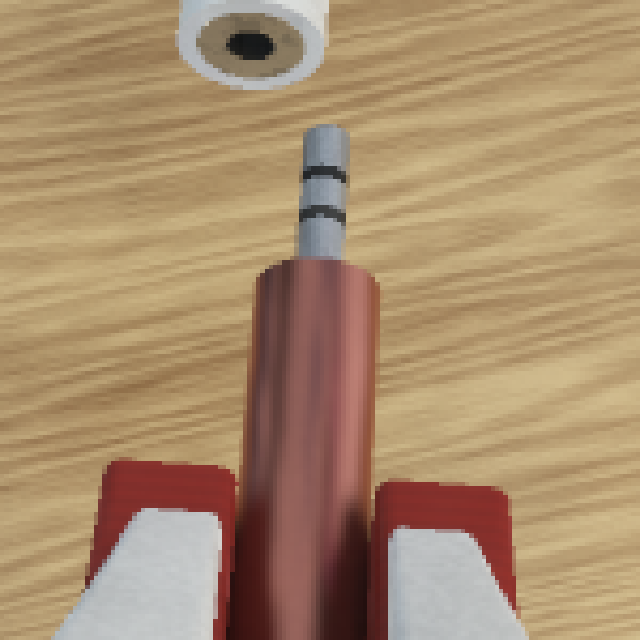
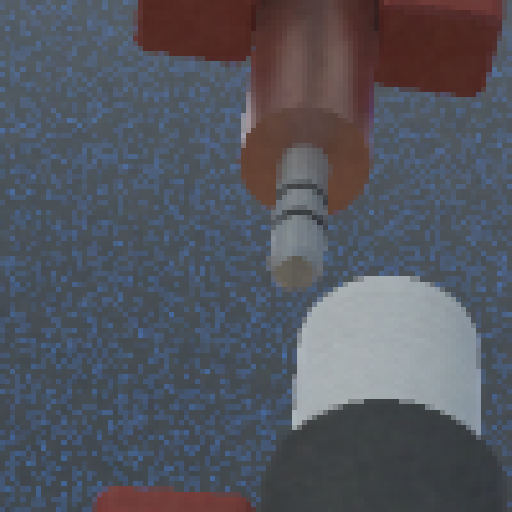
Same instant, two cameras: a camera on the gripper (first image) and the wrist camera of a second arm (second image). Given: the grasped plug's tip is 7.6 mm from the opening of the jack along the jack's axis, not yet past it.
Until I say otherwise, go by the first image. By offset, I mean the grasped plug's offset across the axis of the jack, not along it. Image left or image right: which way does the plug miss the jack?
Image right
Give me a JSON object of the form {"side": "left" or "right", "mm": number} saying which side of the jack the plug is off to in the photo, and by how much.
{"side": "right", "mm": 6.3}
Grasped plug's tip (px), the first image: [327, 132]
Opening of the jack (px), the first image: [251, 45]
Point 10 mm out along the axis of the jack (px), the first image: [242, 151]
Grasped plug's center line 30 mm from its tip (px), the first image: [305, 490]
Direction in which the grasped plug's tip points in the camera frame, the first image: [0.07, -0.82, 0.57]
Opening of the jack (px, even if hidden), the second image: [388, 351]
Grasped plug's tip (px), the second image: [295, 272]
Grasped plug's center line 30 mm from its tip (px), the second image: [313, 53]
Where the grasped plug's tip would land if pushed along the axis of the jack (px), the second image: [290, 337]
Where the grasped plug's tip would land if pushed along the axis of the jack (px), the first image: [332, 51]
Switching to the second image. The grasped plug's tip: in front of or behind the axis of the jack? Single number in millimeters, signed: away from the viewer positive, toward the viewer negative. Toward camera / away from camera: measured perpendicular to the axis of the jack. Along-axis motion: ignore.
-0.6
